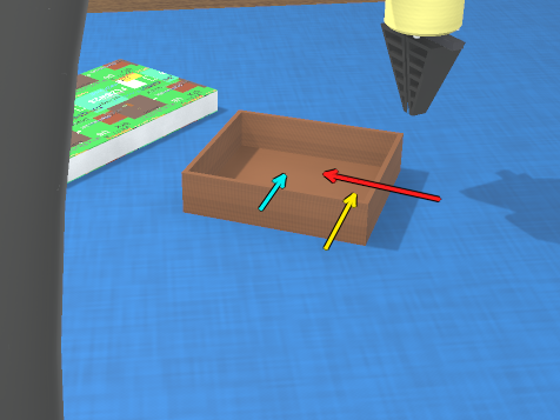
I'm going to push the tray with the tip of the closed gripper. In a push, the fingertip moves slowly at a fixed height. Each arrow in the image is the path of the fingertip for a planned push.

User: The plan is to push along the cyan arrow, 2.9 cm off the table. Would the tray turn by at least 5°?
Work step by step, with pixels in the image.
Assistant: The push goes from (260, 208) to (283, 176).
In the image, it goes mostly up.
The center of mass is at (296, 178). Projected to the push's height, it's at (296, 158).
The push's line passes through the center of mass.
Pushing up, through the center of mass, slides it with almost no turn.
Answer: No
